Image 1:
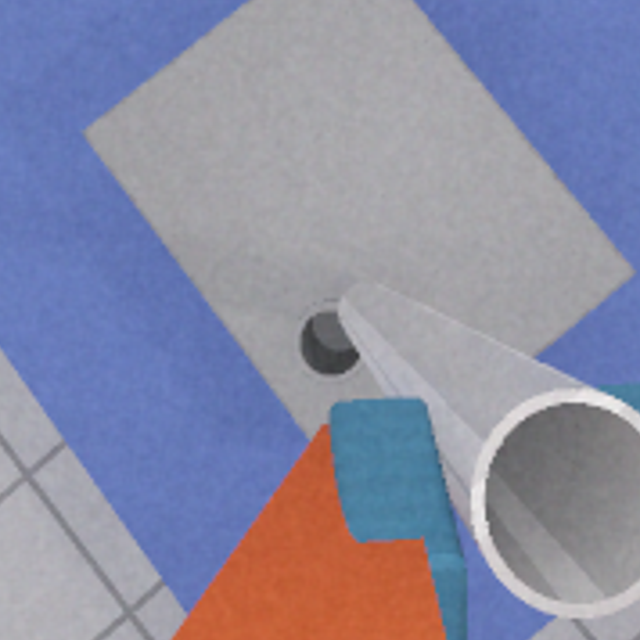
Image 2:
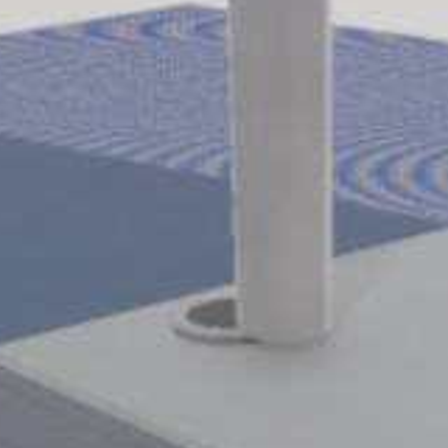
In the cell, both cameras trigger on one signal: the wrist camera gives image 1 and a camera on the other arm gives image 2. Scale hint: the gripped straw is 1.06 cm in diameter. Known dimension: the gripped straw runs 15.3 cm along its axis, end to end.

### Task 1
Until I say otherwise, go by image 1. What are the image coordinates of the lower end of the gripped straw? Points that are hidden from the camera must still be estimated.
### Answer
x=367, y=311

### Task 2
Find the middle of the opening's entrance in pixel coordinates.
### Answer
x=331, y=343

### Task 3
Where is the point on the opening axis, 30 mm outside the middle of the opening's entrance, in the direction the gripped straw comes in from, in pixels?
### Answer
x=319, y=371

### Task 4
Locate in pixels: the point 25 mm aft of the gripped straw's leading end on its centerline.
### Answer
x=378, y=321

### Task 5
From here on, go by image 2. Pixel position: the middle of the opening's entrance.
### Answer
x=236, y=312

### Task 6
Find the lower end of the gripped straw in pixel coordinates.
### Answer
x=284, y=323

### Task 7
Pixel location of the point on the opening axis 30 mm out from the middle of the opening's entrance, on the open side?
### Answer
x=212, y=57

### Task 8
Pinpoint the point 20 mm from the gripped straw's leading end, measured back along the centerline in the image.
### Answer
x=282, y=157

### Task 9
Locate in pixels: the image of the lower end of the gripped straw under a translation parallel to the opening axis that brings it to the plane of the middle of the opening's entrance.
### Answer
x=285, y=329

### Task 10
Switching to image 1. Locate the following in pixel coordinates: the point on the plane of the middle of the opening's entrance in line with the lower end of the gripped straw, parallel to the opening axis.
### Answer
x=367, y=311

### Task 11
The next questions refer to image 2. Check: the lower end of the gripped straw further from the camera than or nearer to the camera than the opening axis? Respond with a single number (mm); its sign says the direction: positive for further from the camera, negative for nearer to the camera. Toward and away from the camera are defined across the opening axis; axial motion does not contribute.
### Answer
-7.0

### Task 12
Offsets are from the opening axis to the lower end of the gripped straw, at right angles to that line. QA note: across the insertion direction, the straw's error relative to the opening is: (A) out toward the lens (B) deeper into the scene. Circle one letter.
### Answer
A

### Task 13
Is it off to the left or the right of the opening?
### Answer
right

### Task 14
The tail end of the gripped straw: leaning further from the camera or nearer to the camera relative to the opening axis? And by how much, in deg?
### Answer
6° nearer

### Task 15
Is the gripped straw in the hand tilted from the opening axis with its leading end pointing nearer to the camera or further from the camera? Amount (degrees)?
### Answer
6° further

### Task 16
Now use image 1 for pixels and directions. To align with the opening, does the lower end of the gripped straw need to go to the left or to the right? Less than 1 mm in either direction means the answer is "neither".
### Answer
Left

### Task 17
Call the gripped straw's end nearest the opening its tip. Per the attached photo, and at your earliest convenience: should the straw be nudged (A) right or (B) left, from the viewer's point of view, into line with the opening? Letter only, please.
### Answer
B

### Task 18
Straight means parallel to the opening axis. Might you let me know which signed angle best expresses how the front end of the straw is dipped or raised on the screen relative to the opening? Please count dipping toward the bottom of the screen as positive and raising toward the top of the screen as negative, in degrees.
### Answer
+3°

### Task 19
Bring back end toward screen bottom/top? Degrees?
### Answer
Toward screen bottom, 3°
